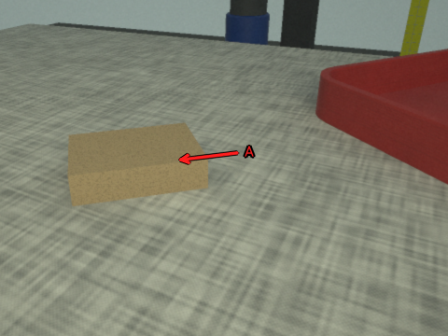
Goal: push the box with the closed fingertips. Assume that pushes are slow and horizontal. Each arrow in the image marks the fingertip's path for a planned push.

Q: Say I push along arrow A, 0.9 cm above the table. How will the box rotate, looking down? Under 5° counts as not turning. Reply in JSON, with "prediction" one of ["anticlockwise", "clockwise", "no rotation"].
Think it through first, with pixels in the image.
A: The push goes from (236, 152) to (181, 159).
In the image, it goes mostly left.
The center of mass is at (134, 160).
The push's line passes through the center of mass.
Pushing left, through the center of mass, slides it with almost no turn.
Answer: {"prediction": "no rotation"}
